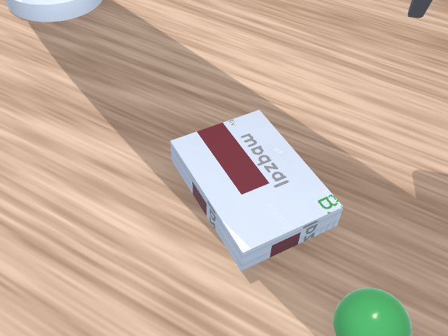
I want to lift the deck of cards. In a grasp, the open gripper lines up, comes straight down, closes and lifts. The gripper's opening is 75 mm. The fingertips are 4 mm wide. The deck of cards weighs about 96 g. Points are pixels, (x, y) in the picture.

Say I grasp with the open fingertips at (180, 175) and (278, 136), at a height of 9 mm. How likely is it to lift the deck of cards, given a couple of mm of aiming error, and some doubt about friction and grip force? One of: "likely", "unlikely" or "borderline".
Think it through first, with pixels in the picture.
Way in: clear.
The fingers overlap it by 10 mm from their tips.
Width at the pads: 66 mm
Once gripped, the pads press on it head-on.
Weight: about 96 g
Center of mass: (251, 181), 26 mm horizontally from the middle of where it's gripped
The pads can hold that.
Answer: likely
